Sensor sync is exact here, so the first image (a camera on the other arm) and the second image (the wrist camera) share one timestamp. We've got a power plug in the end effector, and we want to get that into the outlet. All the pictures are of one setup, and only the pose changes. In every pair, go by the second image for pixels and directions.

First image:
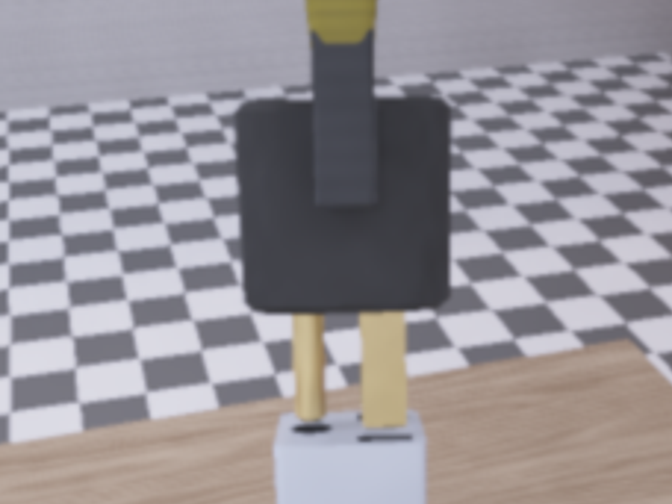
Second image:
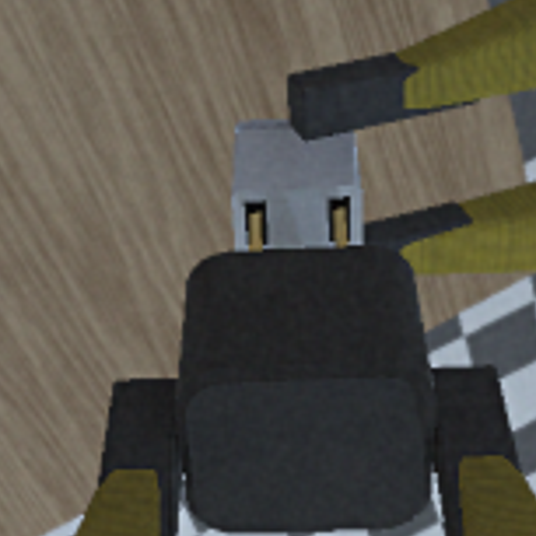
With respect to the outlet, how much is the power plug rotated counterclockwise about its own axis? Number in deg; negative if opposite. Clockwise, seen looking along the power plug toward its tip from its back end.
0
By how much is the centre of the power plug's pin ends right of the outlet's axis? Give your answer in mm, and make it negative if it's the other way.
0
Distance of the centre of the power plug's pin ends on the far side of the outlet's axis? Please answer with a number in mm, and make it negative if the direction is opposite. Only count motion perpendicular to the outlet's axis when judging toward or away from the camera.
0
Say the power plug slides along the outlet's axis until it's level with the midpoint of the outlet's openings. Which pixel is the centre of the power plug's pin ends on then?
(298, 249)
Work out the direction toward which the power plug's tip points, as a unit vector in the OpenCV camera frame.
[0.00, -0.61, 0.79]

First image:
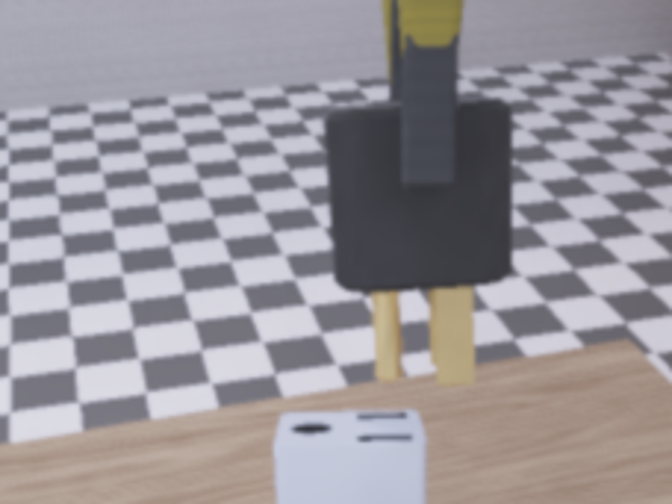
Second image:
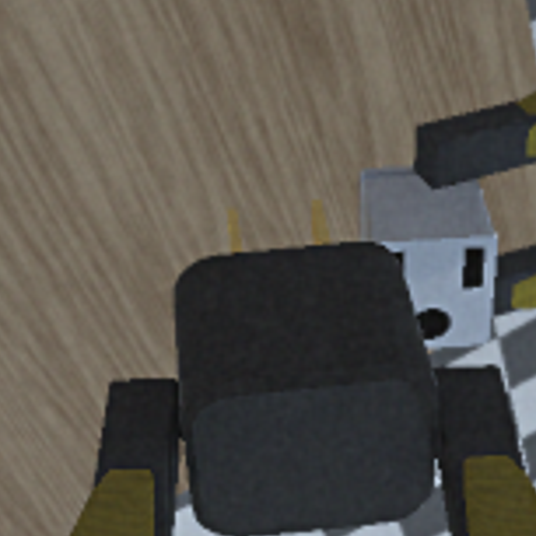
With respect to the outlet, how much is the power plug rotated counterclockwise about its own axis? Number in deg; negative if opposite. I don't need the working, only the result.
0
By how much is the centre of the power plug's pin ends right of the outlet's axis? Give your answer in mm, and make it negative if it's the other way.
-23
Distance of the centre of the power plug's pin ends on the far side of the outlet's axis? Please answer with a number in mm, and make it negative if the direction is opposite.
-16
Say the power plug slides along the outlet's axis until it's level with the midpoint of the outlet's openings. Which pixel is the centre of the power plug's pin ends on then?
(275, 238)
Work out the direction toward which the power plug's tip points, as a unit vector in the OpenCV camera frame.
[-0.10, -0.65, 0.76]

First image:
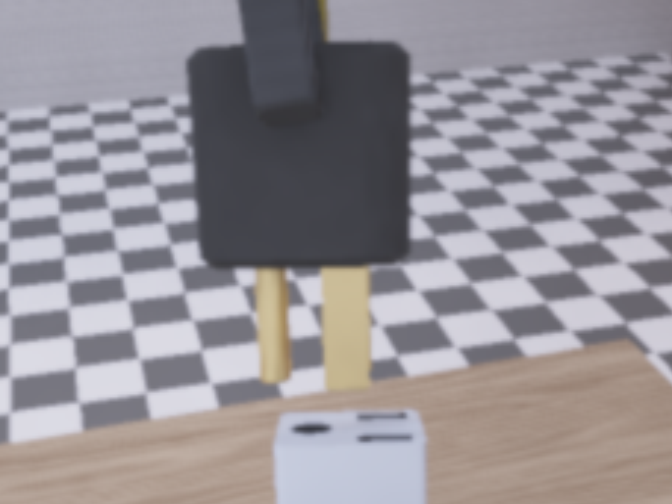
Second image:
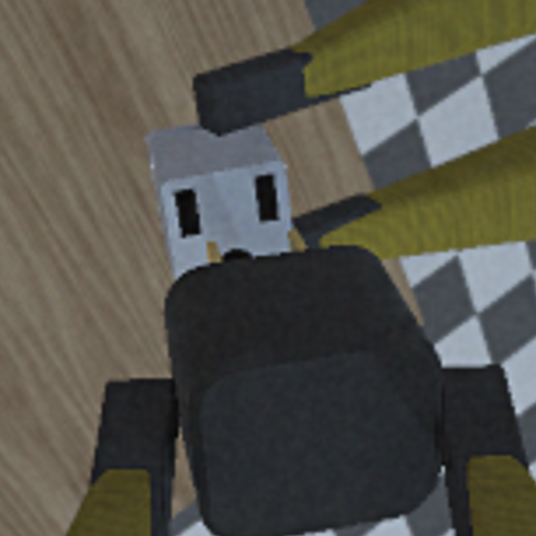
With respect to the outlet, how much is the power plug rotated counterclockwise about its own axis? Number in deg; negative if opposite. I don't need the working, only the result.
-3
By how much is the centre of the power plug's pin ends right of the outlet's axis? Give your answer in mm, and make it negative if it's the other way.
1
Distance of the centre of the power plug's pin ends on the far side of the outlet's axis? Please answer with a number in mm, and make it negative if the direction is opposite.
5
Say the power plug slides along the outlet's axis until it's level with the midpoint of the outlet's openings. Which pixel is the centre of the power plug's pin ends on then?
(246, 260)
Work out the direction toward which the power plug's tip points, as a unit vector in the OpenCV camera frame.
[-0.19, -0.48, 0.86]

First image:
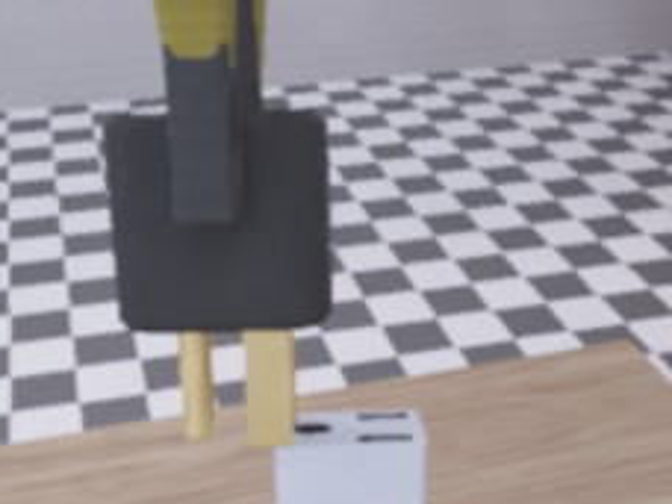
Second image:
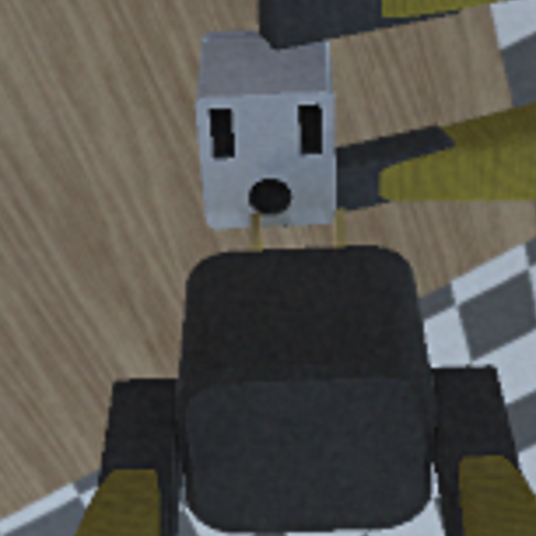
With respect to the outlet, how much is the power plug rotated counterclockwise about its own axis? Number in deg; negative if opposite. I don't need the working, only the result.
0
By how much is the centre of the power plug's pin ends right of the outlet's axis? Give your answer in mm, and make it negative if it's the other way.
4
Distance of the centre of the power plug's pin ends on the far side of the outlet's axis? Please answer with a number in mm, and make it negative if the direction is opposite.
16
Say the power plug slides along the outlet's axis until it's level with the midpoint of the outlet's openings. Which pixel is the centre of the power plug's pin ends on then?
(299, 254)
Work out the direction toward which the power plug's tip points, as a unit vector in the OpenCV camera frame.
[0.00, -0.61, 0.79]

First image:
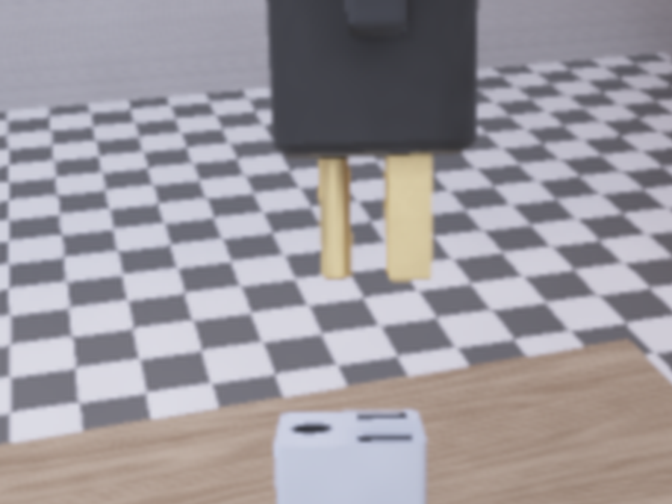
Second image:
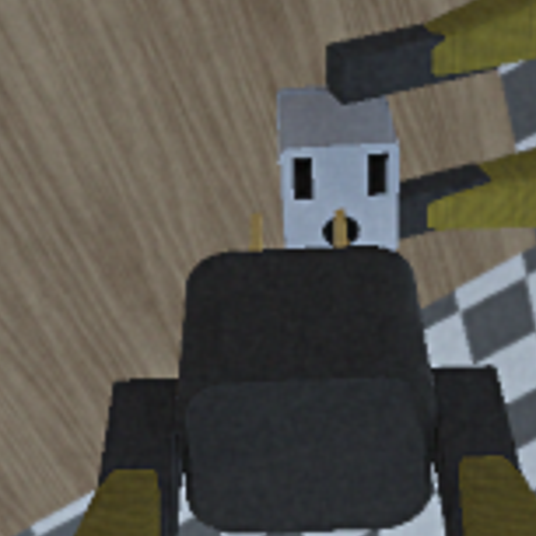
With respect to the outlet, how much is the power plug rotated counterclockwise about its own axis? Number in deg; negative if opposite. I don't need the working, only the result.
0
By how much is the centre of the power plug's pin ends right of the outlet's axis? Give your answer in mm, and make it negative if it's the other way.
-8
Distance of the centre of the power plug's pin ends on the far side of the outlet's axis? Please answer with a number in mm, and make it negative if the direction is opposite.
-5
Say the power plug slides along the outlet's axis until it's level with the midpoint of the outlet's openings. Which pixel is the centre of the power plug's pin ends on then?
(292, 183)
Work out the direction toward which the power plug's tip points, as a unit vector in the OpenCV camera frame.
[0.00, -0.61, 0.79]
